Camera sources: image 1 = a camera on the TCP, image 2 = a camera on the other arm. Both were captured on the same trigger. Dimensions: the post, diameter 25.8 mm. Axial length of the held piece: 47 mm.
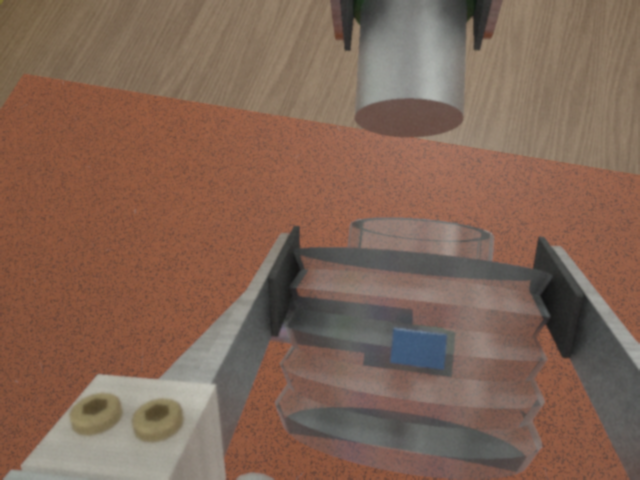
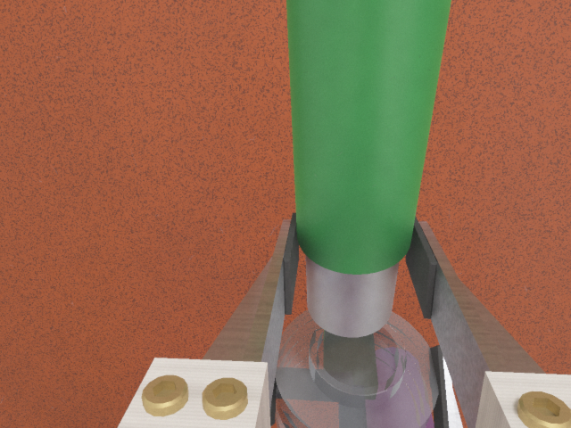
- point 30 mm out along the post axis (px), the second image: (345, 358)
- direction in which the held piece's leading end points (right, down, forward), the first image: [0.12, -0.99, 0.11]
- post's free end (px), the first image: (408, 119)
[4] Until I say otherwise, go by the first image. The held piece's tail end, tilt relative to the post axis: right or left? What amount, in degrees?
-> left, 3.0 degrees
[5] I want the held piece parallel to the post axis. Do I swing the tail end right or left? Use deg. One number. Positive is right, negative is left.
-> 3.0
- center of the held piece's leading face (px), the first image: (420, 230)
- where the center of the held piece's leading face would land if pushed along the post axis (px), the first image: (424, 122)
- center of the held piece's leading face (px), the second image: (357, 350)
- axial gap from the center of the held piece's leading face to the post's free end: 27 mm
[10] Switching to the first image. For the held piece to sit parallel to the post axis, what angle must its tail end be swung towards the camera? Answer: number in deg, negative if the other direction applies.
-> 0.1
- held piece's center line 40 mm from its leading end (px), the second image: (347, 408)
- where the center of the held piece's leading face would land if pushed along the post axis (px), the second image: (361, 299)
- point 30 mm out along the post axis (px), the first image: (402, 243)
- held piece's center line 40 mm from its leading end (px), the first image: (403, 405)
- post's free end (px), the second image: (349, 302)
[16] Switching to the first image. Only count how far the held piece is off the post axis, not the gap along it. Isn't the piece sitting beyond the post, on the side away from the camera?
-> Yes
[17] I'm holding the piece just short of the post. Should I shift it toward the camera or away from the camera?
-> I should shift it toward the camera.
